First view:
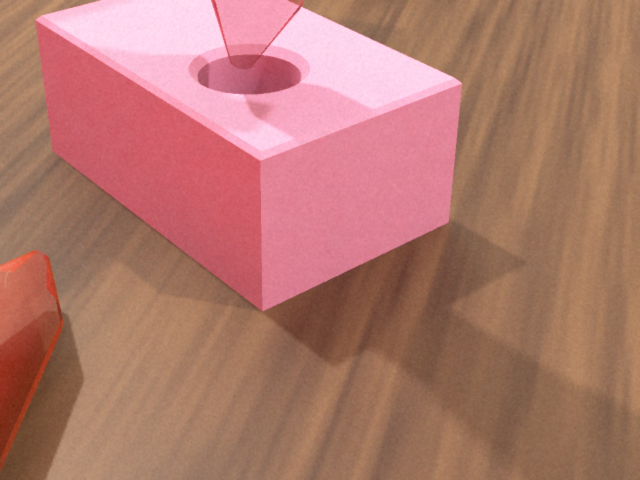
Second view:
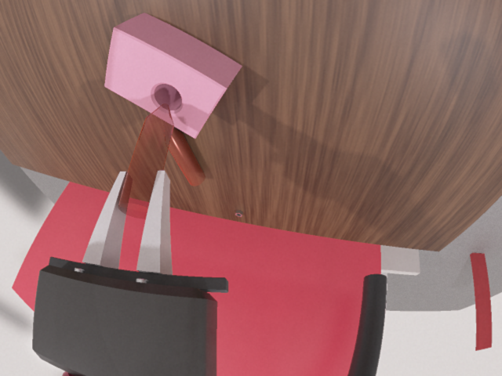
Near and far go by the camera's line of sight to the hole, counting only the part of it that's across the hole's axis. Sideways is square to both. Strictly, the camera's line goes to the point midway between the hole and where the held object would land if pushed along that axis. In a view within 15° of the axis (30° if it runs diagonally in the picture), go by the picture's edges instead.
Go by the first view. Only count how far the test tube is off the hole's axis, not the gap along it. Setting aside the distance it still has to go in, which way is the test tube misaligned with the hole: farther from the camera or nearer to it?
Nearer

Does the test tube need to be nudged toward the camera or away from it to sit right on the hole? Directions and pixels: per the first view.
Away from it

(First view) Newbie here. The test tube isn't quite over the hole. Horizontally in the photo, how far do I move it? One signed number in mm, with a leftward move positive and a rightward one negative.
-1.8 mm

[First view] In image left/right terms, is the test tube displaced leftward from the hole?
Yes

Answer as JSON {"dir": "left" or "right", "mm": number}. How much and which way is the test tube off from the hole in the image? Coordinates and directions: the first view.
{"dir": "left", "mm": 1.8}

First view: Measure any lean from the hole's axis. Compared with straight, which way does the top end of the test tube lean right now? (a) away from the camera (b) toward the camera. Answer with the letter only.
b

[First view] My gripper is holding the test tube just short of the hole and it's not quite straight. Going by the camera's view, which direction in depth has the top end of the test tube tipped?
Toward the camera

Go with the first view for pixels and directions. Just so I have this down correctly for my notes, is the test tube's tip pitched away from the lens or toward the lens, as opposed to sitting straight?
Away

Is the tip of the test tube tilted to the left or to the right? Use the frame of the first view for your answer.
The tip is tilted to the left.

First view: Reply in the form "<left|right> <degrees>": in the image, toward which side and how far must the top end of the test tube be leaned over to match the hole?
left 10

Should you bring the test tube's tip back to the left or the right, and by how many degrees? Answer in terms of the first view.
The right, 10°
